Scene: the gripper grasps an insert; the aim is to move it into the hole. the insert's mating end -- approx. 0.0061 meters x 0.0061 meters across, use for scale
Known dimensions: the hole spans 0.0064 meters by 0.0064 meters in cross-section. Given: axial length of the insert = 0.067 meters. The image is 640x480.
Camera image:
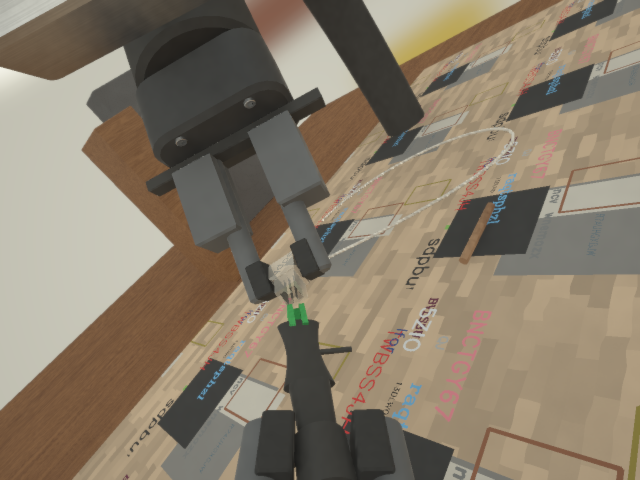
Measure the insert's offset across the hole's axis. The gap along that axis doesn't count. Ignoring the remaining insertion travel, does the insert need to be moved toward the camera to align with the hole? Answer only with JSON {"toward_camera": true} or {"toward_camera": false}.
{"toward_camera": true}
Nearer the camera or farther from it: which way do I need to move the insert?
Nearer the camera.
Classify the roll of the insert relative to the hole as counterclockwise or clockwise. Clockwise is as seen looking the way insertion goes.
clockwise
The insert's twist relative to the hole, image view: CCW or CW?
CW
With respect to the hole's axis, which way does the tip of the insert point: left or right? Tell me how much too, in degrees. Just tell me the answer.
left, 1.1°
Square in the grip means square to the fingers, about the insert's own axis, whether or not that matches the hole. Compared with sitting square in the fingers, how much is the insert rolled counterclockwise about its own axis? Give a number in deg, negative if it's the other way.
0.2
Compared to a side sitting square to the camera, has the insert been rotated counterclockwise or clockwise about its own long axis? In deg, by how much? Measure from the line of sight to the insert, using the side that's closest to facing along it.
clockwise, 7.9°
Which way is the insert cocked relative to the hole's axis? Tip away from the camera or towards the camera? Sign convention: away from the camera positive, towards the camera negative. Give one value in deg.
-0.8
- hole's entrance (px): (291, 295)
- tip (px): (295, 310)
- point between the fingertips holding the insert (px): (322, 427)
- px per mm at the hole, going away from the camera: 2.3
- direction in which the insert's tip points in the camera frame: [-0.16, -0.38, 0.91]
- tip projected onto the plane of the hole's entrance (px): (293, 298)
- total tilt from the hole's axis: 1.4°
